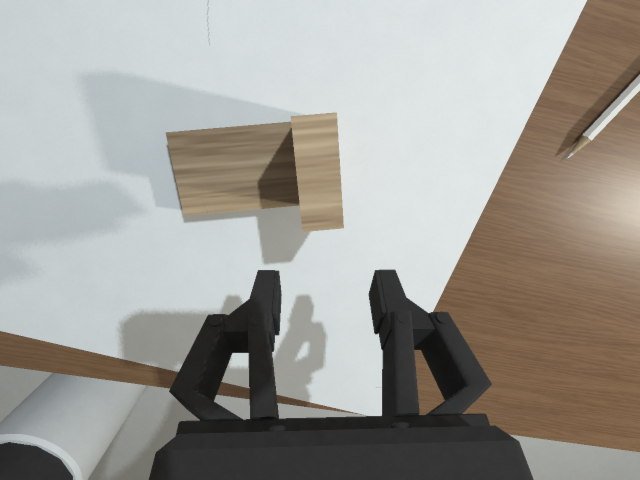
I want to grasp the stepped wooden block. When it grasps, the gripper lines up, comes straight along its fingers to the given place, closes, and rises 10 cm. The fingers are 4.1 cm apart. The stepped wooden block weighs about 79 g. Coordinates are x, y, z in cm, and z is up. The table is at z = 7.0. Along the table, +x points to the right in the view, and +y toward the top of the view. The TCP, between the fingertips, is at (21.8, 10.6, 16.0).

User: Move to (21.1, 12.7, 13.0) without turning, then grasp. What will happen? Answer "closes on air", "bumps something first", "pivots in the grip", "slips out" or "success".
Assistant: success

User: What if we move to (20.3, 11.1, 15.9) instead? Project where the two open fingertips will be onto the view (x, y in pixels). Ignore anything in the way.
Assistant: (245, 273) and (337, 273)

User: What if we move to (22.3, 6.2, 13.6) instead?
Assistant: (295, 336) and (367, 335)

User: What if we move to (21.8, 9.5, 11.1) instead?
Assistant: (287, 263) and (355, 263)

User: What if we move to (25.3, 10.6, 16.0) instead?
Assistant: (358, 283) and (447, 282)
